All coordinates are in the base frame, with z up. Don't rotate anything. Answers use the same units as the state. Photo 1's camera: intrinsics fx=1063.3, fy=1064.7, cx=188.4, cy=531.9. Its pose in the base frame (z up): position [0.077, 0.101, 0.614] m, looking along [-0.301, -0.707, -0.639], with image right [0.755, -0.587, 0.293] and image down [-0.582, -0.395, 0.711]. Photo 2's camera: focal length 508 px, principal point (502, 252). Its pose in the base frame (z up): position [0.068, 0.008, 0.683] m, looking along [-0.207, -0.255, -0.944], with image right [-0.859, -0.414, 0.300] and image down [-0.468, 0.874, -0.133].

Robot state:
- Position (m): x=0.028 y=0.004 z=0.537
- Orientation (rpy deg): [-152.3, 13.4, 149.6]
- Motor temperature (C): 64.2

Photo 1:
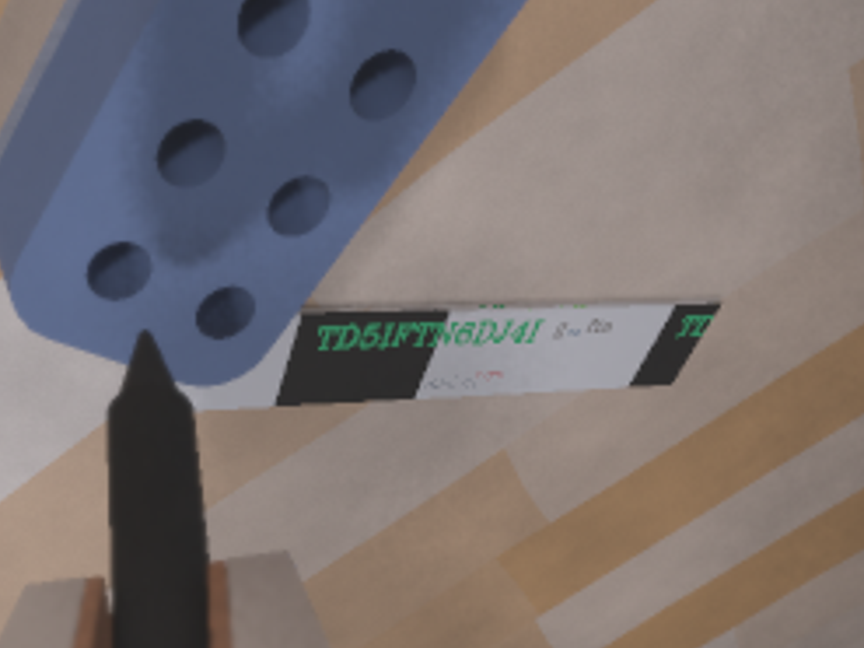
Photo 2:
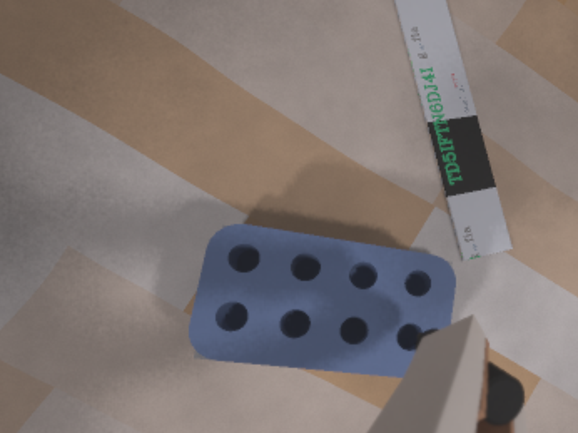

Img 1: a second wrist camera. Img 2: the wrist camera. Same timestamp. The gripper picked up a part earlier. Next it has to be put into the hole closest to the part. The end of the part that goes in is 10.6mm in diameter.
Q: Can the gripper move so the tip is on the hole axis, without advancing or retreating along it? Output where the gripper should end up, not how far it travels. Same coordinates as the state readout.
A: x=0.029 y=0.005 z=0.537
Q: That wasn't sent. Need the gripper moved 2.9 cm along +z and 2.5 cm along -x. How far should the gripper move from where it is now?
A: x=-0.025 y=0.000 z=0.029
